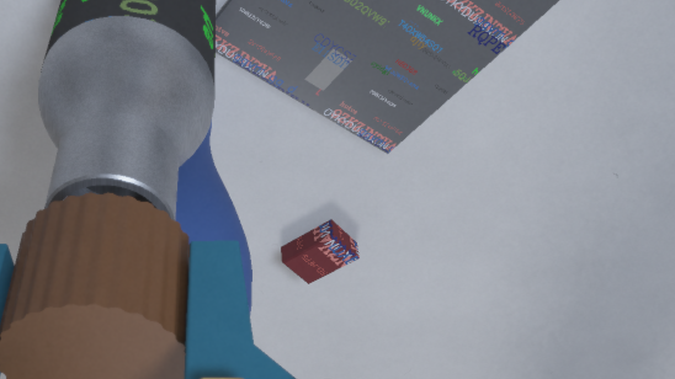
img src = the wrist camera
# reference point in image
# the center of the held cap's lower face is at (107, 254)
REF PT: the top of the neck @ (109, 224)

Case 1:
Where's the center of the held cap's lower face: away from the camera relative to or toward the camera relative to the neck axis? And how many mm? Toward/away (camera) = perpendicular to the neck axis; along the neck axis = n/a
Away, 0.2 mm

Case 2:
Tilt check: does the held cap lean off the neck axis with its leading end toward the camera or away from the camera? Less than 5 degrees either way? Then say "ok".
ok
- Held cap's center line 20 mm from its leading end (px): (95, 346)
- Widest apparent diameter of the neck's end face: 127 px
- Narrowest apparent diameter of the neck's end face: 86 px
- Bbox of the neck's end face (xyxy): [46, 178, 171, 265]
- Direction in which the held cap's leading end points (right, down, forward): [0.00, -0.71, 0.70]
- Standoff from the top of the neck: 7.3 mm
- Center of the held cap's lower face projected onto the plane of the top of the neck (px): (112, 225)
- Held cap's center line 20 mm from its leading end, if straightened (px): (95, 346)
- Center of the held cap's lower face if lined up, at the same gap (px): (105, 253)
